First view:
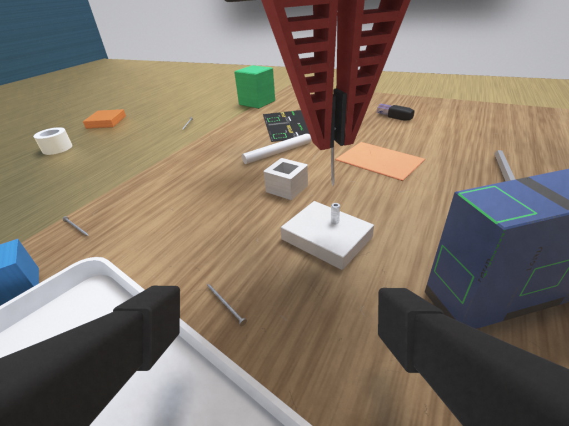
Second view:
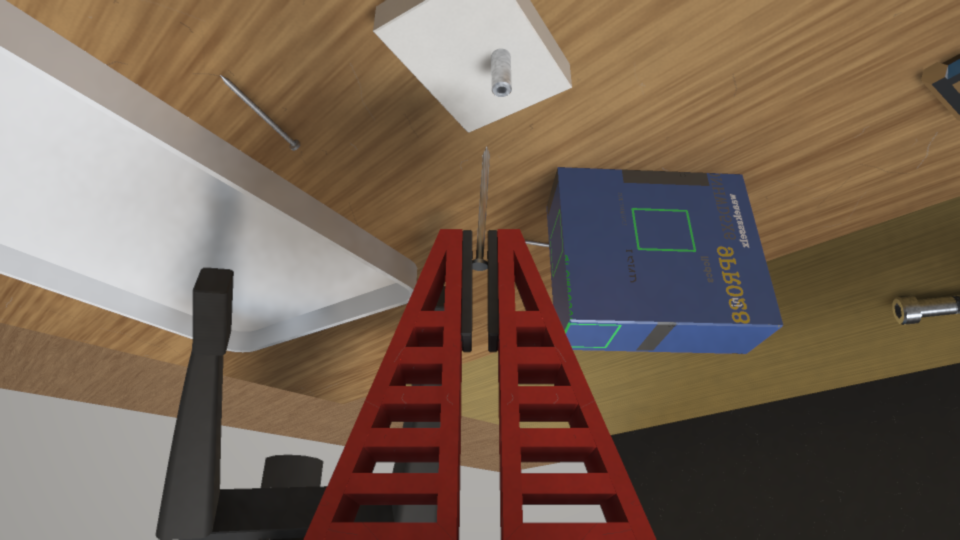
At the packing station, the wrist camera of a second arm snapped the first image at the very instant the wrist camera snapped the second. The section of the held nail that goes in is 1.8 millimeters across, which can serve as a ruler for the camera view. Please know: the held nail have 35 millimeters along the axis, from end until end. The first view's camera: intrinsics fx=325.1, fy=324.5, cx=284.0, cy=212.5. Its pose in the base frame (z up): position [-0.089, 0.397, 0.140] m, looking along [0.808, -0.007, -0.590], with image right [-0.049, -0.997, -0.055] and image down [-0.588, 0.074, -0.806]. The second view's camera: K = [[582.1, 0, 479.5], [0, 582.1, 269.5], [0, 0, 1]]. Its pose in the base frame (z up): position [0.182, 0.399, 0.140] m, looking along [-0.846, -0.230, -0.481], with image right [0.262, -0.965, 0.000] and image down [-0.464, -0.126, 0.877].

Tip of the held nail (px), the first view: (333, 186)
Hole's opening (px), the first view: (335, 205)
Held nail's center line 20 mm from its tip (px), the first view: (332, 155)
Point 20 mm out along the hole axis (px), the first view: (337, 176)
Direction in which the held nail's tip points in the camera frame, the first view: [0.10, 0.78, 0.61]
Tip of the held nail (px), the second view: (486, 146)
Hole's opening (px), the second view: (501, 90)
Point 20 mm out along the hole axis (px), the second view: (503, 148)
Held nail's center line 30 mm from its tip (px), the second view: (480, 246)
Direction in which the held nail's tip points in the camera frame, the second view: [0.06, -0.88, 0.47]
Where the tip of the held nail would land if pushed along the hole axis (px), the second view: (486, 100)
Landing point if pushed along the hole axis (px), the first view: (332, 209)
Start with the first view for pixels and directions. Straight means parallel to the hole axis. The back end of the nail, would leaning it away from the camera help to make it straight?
Yes
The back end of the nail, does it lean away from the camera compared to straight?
No
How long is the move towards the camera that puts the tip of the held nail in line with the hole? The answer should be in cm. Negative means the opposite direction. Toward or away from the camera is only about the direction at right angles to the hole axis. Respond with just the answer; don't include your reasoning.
-0.49
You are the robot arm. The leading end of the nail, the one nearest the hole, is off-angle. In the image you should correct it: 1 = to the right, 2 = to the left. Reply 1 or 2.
2
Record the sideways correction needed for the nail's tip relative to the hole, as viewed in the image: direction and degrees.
Left, 3°
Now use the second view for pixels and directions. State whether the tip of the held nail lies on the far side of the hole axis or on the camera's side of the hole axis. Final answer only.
Far side
